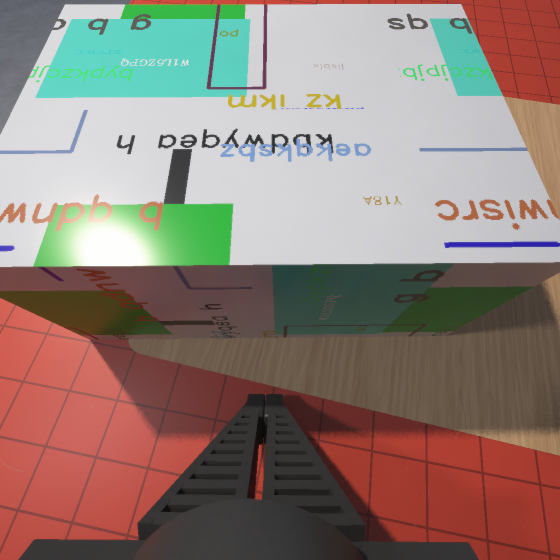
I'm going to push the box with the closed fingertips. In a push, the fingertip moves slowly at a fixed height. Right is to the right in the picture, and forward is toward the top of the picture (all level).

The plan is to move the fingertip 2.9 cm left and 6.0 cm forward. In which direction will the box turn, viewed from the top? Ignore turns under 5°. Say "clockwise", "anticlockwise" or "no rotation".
clockwise
